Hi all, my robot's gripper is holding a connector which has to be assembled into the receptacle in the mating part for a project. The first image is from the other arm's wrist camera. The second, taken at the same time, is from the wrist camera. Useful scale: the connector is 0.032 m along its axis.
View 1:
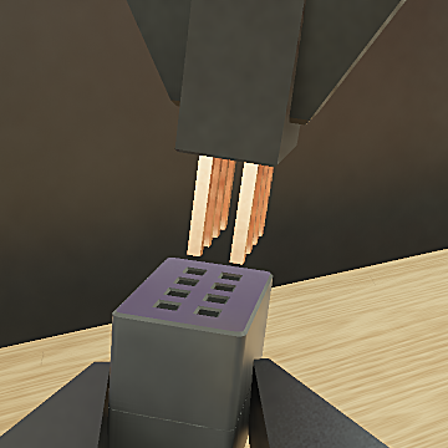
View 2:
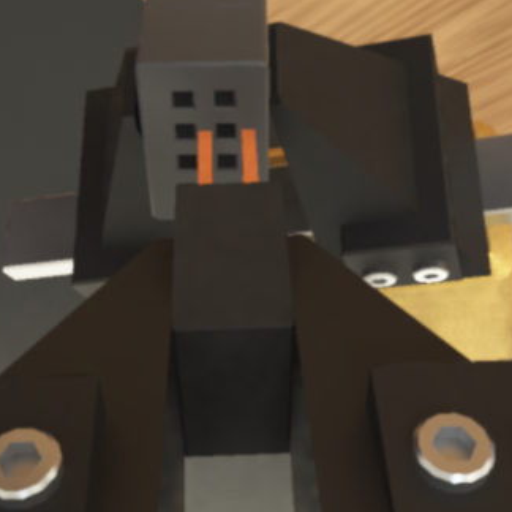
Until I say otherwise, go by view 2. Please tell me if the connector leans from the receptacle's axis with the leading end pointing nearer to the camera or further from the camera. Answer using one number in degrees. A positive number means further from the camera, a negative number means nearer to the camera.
1
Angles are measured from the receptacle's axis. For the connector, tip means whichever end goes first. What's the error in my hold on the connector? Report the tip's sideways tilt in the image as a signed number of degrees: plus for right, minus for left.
-2°
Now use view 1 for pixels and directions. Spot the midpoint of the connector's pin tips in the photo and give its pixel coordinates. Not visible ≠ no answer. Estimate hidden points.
(227, 243)
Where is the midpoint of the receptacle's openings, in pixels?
(200, 289)
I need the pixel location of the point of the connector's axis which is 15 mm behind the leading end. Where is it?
(245, 119)
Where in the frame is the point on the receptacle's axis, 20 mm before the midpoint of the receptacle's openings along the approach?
(215, 131)
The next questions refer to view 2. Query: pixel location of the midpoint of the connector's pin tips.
(228, 183)
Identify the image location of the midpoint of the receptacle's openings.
(206, 148)
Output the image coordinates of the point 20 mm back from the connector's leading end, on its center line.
(232, 307)
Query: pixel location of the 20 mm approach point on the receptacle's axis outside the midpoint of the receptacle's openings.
(200, 262)
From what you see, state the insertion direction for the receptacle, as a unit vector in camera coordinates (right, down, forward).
[0.01, -0.69, 0.73]
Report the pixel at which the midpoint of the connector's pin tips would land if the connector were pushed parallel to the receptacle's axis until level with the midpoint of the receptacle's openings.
(229, 148)
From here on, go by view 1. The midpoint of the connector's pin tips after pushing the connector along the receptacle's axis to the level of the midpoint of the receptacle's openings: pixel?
(222, 293)
